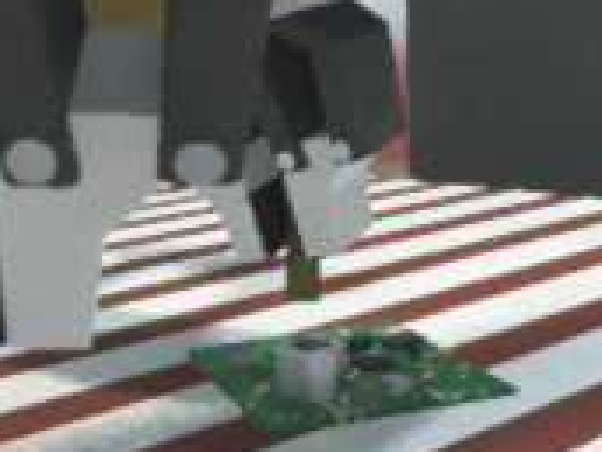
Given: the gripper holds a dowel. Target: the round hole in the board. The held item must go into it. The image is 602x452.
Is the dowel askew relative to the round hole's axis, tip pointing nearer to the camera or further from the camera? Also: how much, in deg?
nearer, 11°

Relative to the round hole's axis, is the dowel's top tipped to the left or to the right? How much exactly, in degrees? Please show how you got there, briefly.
Tip at (302, 302)
10 mm back along its center line: (302, 262)
If it were straight, that would be at (300, 263)
The difference has a component of 2.0 px to the right
At about 3.97 px/mm, that's 2.0 / 3.97 = 0.5 mm
Its top leans asin(0.5 / 10) = 3° that way, so its tip points to the left
So: right, 3°
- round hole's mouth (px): (309, 342)
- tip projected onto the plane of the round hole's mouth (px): (303, 337)
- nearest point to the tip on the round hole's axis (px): (307, 306)
